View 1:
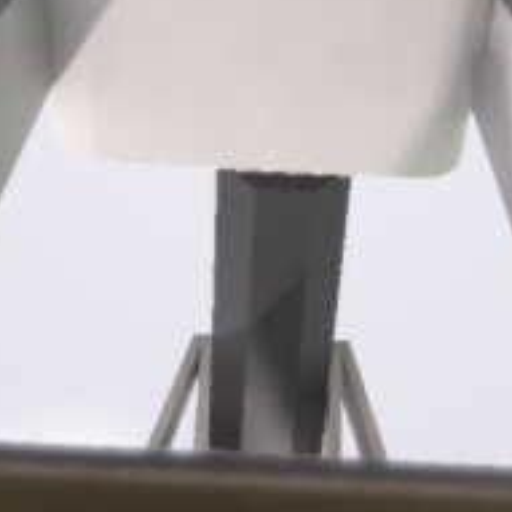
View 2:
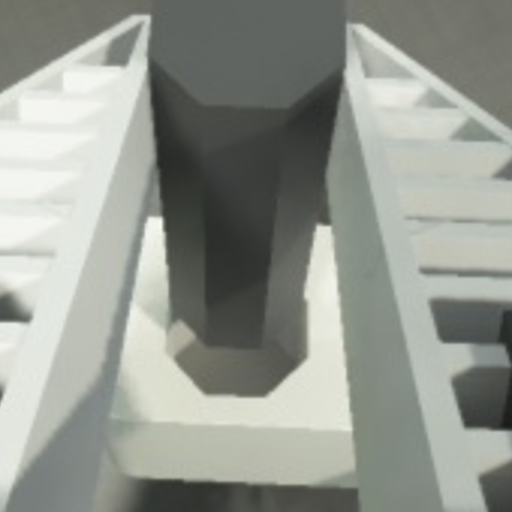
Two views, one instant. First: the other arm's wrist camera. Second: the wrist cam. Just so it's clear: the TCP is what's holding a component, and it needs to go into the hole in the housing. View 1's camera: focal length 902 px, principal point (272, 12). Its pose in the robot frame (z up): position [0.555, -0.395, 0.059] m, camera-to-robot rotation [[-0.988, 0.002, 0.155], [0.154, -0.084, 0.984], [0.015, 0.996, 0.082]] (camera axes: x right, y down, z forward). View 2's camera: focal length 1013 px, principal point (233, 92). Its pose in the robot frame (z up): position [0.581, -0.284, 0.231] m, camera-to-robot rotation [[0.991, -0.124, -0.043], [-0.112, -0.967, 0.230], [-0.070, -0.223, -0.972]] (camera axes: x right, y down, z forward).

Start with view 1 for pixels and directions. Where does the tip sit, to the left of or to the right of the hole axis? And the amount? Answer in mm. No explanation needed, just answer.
0 mm
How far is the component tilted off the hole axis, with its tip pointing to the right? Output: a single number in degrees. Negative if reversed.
0
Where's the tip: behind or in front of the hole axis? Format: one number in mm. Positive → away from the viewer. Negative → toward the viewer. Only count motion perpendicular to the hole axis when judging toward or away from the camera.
3
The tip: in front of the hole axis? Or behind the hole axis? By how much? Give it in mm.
Behind, 3 mm
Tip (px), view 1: (284, 148)
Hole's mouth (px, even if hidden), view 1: (285, 107)
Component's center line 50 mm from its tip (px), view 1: (267, 409)
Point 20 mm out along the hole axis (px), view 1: (276, 230)
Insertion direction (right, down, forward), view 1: [0.05, -0.90, -0.44]
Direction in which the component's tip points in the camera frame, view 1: [0.05, -0.90, -0.44]
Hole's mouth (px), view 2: (237, 326)
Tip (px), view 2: (236, 286)
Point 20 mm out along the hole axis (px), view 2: (240, 268)
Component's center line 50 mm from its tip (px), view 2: (245, 82)
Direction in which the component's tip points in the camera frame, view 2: [-0.02, 0.56, 0.83]
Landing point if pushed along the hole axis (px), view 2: (235, 309)
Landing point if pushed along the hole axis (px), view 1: (288, 96)
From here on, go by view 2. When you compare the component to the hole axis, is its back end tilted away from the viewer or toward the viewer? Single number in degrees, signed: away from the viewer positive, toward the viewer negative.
0
